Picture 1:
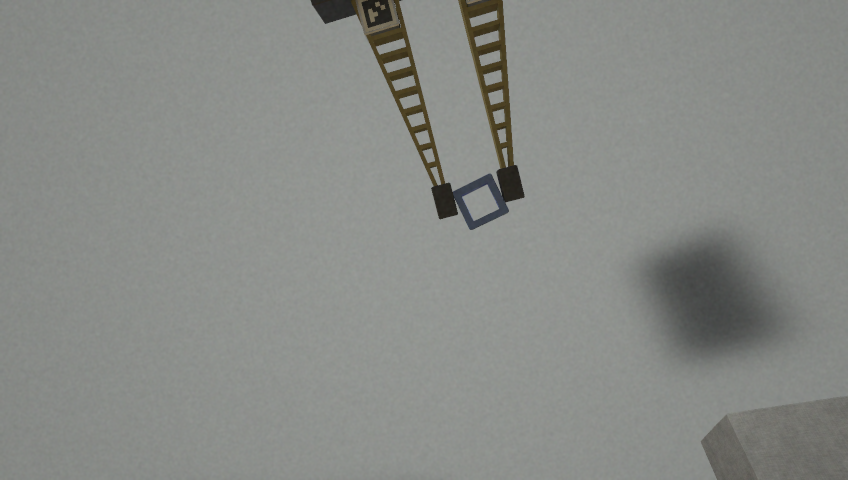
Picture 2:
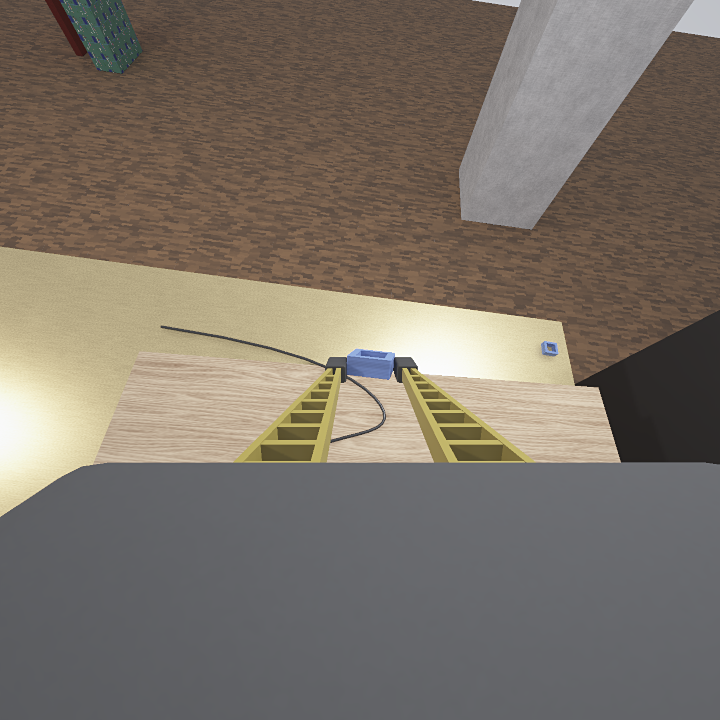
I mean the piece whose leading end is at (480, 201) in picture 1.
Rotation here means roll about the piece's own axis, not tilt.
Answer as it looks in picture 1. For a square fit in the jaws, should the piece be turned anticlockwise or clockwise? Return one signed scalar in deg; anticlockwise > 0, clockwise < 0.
-11

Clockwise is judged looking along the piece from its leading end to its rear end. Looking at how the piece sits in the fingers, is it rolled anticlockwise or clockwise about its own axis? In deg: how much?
anticlockwise, 11°
